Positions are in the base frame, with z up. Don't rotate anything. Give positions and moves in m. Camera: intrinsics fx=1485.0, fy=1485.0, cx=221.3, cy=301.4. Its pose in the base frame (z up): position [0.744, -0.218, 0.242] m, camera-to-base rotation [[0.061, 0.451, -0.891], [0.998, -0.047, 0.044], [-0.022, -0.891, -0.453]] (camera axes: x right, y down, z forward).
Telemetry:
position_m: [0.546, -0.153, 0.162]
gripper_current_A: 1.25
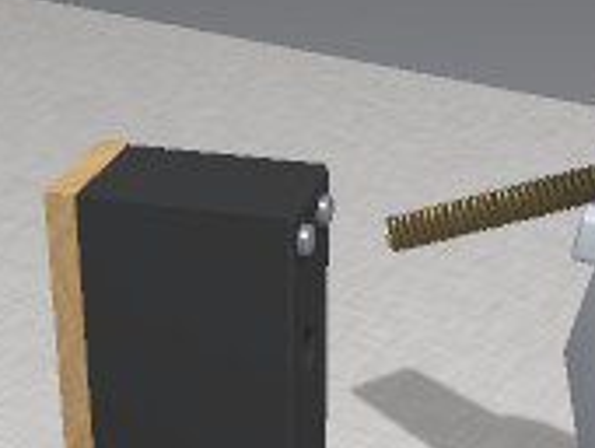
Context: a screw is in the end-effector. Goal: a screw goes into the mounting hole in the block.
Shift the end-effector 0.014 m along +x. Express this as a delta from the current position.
[0.014, 0.000, 0.000]
